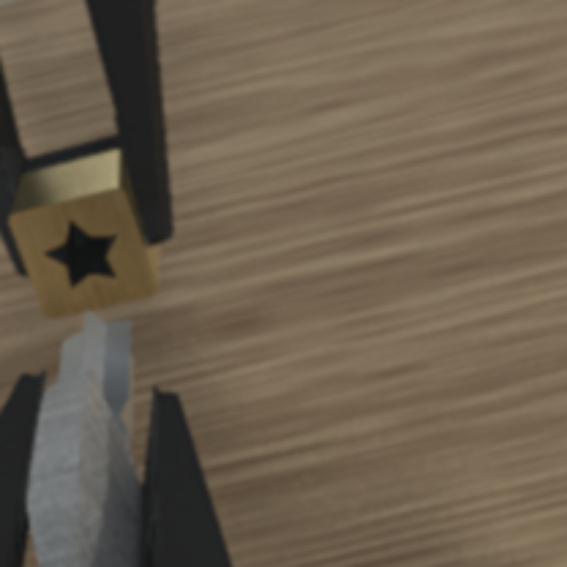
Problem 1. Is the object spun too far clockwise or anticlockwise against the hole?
anticlockwise

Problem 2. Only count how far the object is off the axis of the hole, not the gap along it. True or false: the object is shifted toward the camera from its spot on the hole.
True

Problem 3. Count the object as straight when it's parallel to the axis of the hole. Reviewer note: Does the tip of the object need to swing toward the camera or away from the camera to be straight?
The tip needs to swing 2° away from the camera.

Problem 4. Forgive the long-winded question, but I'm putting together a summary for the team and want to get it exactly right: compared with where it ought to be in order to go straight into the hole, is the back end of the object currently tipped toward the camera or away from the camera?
Away

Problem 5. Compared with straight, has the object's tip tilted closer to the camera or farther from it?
Closer to the camera.

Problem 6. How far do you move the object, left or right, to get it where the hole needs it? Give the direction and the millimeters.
4.3 mm left

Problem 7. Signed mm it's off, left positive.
-4.3 mm

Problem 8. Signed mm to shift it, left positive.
4.3 mm
